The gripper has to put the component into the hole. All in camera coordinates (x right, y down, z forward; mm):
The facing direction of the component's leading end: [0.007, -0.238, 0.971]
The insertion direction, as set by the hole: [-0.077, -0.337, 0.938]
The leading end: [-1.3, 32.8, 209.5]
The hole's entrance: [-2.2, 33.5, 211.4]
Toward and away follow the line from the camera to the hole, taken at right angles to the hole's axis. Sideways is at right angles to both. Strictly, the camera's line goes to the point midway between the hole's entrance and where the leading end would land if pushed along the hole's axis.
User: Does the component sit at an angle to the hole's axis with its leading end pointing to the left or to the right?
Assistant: right
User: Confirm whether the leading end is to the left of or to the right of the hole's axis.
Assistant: right
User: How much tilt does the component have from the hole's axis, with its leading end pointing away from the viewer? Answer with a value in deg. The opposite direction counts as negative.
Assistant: 6.5
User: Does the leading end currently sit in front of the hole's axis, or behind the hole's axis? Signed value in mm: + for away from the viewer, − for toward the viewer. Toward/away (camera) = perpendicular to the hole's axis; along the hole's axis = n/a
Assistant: -1.2
